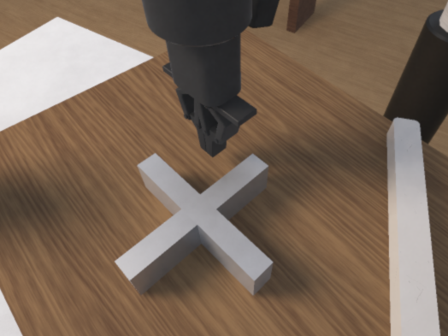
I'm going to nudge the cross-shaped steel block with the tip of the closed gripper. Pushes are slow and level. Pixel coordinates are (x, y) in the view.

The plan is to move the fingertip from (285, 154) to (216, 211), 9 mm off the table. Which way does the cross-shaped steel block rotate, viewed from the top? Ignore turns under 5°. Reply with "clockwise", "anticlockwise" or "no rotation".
no rotation

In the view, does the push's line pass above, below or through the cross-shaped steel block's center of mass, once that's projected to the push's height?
Through it

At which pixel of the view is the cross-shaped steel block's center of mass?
(200, 219)

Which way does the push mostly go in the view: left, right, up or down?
left
